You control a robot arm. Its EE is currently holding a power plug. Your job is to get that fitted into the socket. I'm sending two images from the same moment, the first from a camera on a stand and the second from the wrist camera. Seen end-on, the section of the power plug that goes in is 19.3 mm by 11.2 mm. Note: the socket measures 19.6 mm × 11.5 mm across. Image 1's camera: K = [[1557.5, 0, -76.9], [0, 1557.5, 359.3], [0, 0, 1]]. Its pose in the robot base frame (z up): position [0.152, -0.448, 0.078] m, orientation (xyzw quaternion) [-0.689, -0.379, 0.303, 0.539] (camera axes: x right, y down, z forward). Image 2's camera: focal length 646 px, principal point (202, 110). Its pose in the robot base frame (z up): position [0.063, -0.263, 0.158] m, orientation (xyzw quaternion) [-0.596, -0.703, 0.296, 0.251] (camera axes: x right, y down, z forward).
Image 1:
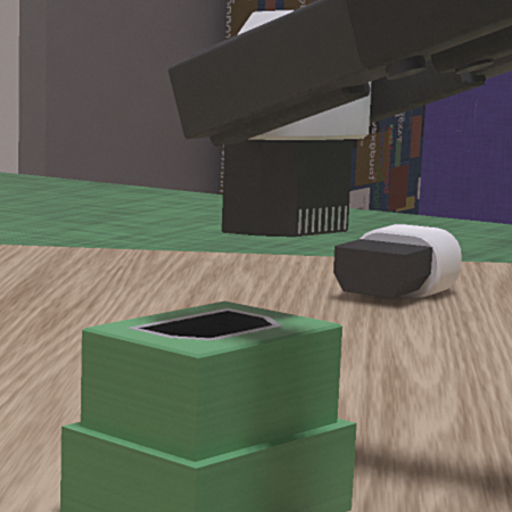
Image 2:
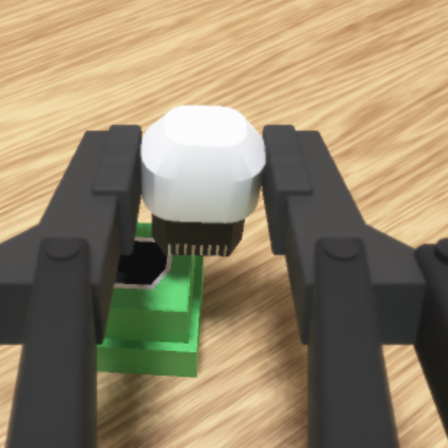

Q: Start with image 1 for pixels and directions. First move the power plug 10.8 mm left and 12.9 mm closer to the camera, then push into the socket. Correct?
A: Not yet. Swing the power plug's rear end 4° closer to the camera, pivoting on its leading end. Roll it 4° clockwise, as seen from its rear end. Then make that move, and slide it straight in.
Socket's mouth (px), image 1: (212, 325)
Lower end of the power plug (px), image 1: (290, 231)
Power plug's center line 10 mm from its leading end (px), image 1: (293, 165)
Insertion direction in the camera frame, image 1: [0.01, 0.97, 0.24]
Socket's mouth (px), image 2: (124, 261)
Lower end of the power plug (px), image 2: (196, 234)
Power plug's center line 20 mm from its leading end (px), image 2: (201, 171)
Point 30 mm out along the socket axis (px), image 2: (111, 177)
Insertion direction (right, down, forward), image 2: [0.00, 0.72, 0.70]
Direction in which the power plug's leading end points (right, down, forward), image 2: [-0.05, 0.74, 0.67]
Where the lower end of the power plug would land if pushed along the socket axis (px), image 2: (197, 265)
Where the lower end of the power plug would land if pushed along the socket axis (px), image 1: (287, 310)
